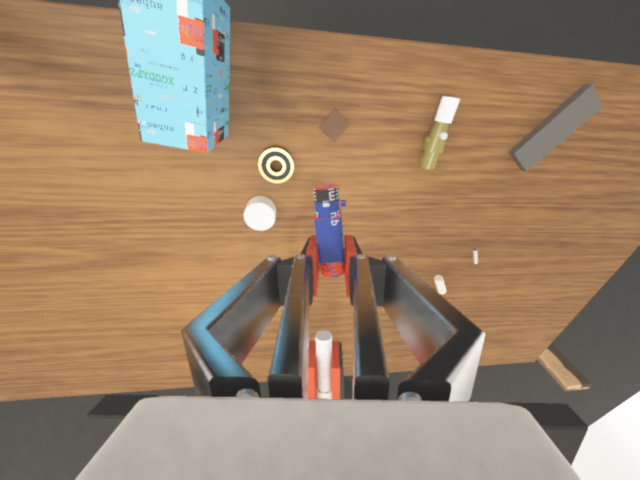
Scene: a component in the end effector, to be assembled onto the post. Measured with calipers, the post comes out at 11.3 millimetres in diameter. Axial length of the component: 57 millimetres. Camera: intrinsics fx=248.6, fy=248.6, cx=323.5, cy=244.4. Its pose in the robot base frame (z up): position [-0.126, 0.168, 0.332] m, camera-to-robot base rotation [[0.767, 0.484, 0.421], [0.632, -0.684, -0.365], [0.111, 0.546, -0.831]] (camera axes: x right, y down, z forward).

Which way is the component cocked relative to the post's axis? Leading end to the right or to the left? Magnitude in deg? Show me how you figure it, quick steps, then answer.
Leading end at (333, 271)
50 mm back along its center line: (326, 197)
If it were straight, that would be at (332, 195)
The difference has a component of 6.1 px to the left
At about 1.69 px/mm, that's 6.1 / 1.69 = 3.6 mm
Its rear end leans asin(3.6 / 50) = 4° that way, so its leading end points to the right
=> 4° right
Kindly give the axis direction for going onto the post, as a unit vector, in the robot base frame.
[0.61, -0.75, 0.24]
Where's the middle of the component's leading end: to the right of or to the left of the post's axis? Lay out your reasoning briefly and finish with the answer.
Leading end at (333, 271), post at (323, 335)
Gap along the axis ≈ 44.5 mm
Pushed straight on, it lands at (333, 326)
Its miss has a component of 9.8 px to the right
Scale that way ≈ 1.41 px/mm
Offset = 9.8 / 1.41 = 7.0 mm
=> Right
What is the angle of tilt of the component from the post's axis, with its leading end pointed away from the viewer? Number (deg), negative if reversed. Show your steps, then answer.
If it were straight, the component would be seen about 65° from end-on
It's seen about 59° from end-on
Its rear end leans 65 - 59 = 6° toward the viewer, so its leading end points away from the viewer
=> 6
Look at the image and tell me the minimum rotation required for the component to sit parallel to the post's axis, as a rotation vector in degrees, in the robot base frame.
[-3, -4, -5]
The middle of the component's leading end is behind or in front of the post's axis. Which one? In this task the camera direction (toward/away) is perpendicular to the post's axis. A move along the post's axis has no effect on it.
Behind
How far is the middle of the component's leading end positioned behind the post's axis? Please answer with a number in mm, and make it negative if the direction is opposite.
9.2
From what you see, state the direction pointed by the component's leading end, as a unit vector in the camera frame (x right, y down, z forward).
[0.09, 0.90, 0.42]
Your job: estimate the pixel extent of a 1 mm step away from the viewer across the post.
1.0
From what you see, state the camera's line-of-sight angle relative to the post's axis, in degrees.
51
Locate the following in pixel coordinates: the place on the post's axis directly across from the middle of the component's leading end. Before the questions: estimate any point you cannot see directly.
(322, 277)
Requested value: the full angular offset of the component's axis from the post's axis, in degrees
7
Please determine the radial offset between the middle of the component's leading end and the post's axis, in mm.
11.5
